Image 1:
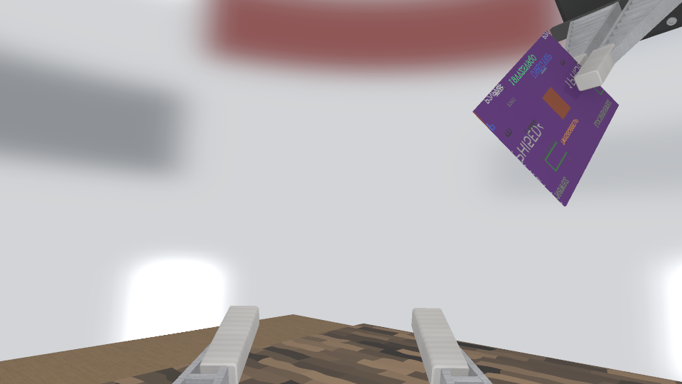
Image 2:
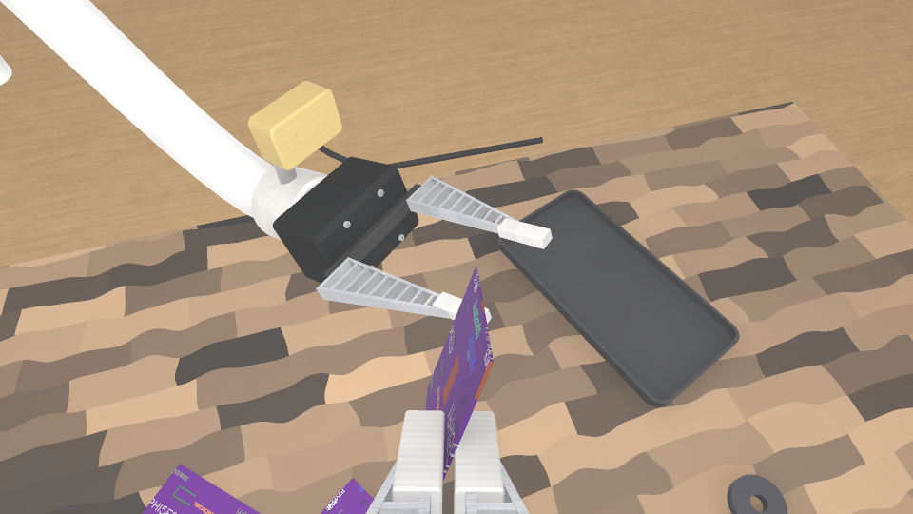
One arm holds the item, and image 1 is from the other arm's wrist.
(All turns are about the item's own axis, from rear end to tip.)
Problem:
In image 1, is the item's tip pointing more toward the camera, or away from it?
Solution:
Toward
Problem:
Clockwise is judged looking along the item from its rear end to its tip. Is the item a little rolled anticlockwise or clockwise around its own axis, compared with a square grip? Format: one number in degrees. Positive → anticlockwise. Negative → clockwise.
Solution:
-20
